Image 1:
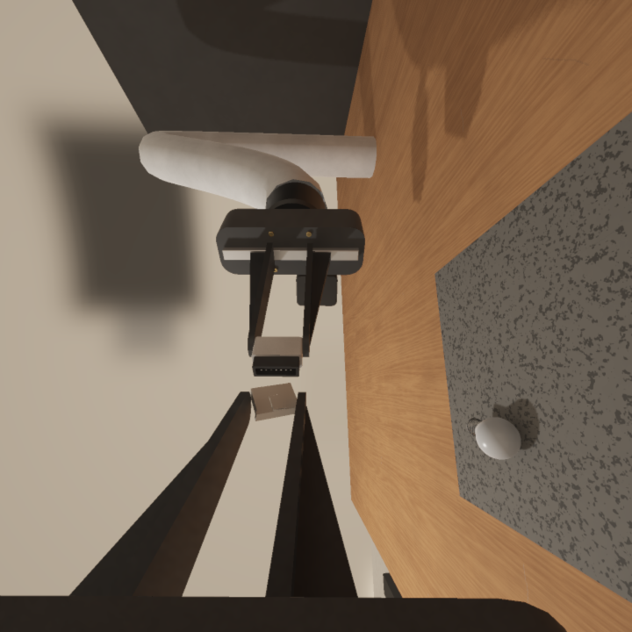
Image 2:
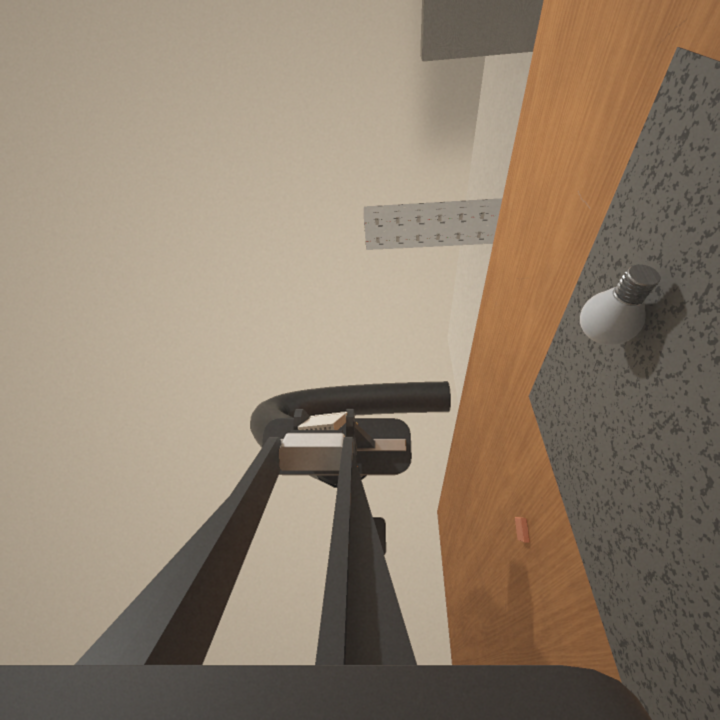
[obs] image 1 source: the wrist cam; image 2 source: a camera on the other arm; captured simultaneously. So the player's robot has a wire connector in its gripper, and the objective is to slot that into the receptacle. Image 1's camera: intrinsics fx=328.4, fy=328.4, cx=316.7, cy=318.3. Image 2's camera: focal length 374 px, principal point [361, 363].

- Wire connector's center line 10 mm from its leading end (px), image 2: [324, 423]
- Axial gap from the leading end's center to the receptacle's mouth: 12.0 mm
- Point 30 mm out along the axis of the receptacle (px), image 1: [270, 415]
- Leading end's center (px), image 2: [316, 429]
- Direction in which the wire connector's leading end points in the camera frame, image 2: [-0.36, 0.21, -0.91]
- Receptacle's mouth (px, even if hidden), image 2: [317, 438]

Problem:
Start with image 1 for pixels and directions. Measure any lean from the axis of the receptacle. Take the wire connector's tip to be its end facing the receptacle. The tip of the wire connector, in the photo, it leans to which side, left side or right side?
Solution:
left

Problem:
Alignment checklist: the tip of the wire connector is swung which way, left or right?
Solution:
left
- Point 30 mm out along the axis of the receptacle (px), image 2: [322, 418]

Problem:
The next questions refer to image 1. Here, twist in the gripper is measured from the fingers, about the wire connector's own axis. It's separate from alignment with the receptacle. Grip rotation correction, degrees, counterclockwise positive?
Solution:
+14°

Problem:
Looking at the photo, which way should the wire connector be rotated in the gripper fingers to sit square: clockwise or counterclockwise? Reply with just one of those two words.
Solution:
counterclockwise

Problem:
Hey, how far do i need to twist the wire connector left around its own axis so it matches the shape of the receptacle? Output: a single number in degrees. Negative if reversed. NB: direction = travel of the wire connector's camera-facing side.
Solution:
14

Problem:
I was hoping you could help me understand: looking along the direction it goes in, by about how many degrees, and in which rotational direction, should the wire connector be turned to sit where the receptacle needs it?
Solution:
14° counterclockwise
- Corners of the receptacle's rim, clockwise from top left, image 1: [254, 368], [295, 368], [296, 375], [256, 374]
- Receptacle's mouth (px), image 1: [275, 371]
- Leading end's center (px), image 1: [270, 388]
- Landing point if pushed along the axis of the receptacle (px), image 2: [313, 437]
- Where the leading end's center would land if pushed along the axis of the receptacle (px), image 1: [272, 371]

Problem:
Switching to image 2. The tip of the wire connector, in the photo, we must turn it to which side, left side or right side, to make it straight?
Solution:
right

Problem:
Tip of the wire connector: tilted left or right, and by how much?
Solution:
Left by 20°

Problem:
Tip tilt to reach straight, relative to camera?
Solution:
7° toward the camera.

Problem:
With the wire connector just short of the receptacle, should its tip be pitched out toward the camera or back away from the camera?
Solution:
Out toward the camera

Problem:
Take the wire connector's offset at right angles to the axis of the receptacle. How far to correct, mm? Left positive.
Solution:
-2.0 mm

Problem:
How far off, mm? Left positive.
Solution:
2.0 mm
